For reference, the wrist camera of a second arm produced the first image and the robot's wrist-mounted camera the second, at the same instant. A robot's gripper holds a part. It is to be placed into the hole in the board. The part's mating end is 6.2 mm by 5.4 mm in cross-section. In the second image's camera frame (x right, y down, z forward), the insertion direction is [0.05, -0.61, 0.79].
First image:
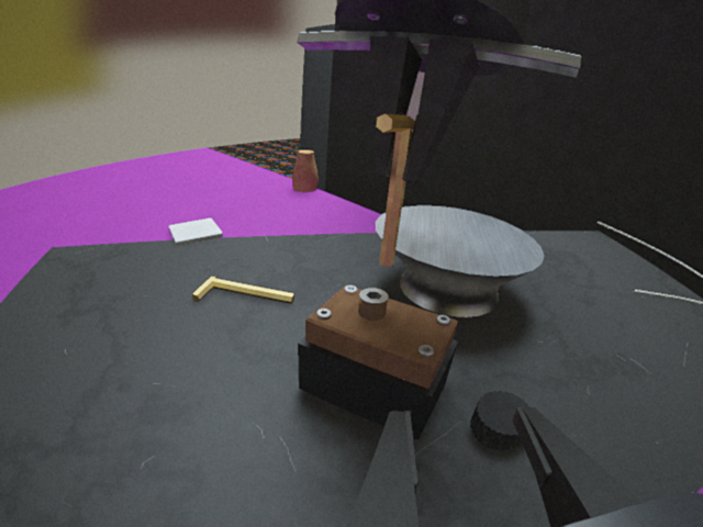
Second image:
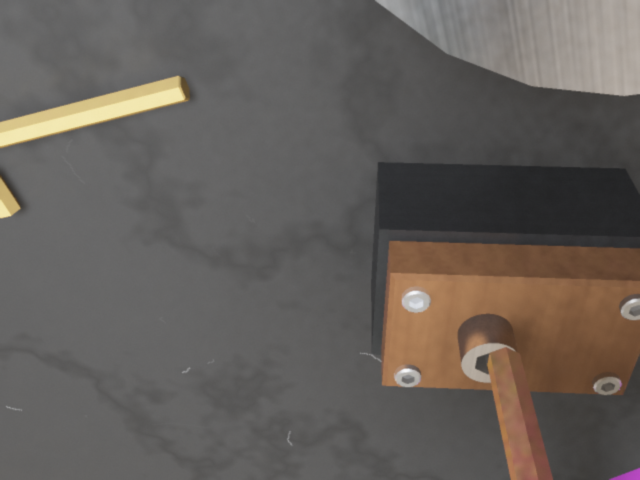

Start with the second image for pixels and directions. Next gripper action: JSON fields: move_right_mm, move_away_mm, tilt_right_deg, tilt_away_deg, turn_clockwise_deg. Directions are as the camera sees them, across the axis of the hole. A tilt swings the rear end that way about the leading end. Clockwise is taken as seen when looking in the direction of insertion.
{"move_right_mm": -2.5, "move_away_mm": 11.5, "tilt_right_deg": -1, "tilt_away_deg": 3, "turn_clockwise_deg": 0}
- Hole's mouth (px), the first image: (374, 295)
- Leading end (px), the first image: (386, 263)
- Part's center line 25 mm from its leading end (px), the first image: (394, 207)
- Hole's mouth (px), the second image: (490, 363)
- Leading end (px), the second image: (503, 357)
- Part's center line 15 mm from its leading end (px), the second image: (518, 422)
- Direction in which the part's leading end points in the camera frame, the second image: [0.05, -0.57, 0.82]
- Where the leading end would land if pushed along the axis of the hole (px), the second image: (495, 321)
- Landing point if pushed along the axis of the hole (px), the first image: (383, 283)
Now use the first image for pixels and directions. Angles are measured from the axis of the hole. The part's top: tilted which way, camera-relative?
Away from the camera.
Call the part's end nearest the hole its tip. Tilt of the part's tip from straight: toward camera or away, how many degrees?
Toward, 3°
